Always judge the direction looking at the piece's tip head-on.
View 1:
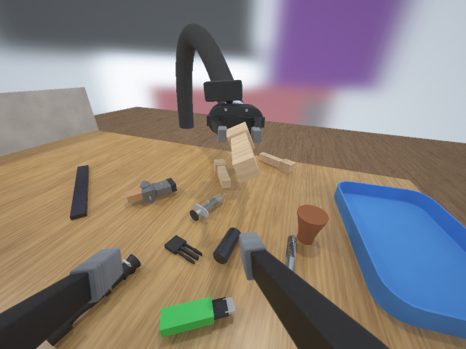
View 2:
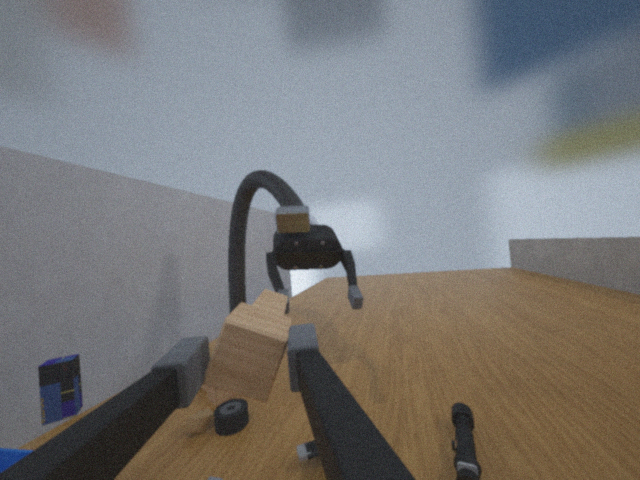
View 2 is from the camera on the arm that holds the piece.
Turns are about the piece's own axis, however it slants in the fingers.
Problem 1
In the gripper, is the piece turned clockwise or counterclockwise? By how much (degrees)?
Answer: counterclockwise, 24°
